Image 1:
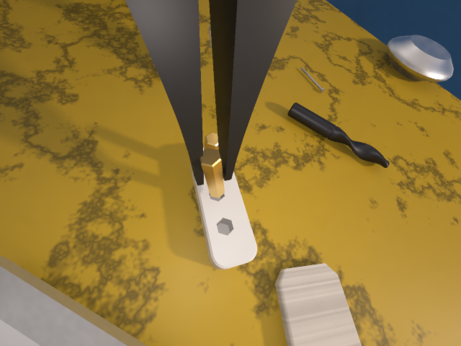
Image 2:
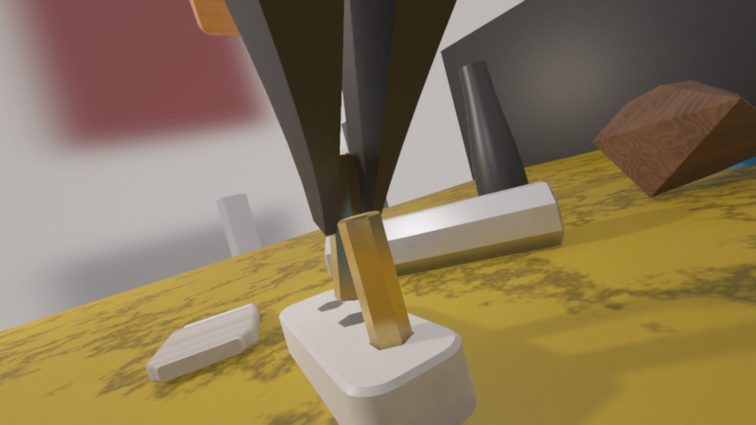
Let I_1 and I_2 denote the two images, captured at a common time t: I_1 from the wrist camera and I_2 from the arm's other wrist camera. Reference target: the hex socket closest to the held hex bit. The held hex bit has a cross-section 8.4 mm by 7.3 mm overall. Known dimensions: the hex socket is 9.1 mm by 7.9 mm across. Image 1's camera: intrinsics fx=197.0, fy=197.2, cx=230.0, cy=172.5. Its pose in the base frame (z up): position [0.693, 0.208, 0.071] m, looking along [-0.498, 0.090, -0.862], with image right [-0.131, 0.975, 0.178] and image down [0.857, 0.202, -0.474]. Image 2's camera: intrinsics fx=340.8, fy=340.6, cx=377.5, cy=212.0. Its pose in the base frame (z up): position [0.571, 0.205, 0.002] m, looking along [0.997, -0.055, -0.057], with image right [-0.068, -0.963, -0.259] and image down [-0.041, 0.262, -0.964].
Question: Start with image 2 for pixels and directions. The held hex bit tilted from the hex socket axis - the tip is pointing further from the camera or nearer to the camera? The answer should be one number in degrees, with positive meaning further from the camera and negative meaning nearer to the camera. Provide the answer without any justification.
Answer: -3
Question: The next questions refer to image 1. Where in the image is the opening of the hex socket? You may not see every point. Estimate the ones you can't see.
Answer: (216, 193)
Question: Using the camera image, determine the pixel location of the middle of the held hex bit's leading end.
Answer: (216, 191)
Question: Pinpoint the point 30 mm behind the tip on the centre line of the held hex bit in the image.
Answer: (211, 162)
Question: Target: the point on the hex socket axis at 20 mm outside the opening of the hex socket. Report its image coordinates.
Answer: (221, 176)
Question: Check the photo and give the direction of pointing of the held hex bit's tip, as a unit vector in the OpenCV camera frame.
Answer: [0.01, 0.44, 0.90]
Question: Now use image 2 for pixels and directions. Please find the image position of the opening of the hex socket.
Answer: (355, 318)
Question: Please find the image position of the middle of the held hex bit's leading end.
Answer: (352, 297)
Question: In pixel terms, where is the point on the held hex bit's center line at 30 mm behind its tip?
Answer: (341, 173)
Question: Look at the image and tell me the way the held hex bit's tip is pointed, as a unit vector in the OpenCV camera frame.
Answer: [0.09, 1.00, -0.03]
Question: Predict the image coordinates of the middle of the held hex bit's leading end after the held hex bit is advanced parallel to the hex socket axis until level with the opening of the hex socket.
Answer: (357, 316)
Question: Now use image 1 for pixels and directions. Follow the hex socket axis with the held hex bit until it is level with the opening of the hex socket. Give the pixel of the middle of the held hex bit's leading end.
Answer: (215, 194)
